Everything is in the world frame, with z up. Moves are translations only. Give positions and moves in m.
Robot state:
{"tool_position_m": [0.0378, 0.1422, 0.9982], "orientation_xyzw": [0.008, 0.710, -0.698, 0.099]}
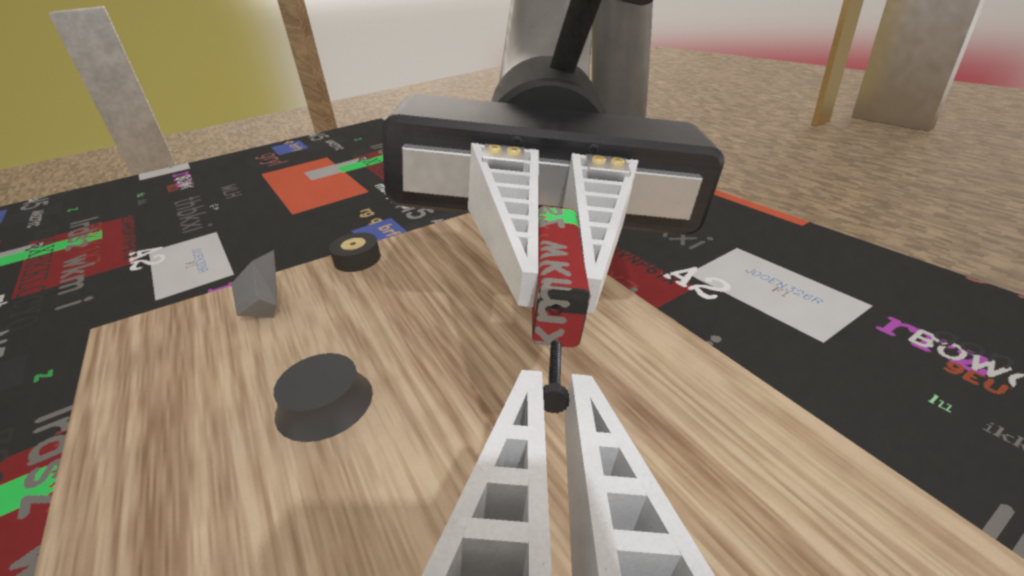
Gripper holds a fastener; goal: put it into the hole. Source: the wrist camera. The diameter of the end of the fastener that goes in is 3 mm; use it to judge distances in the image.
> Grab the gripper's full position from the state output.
[0.0378, 0.1422, 0.9982]
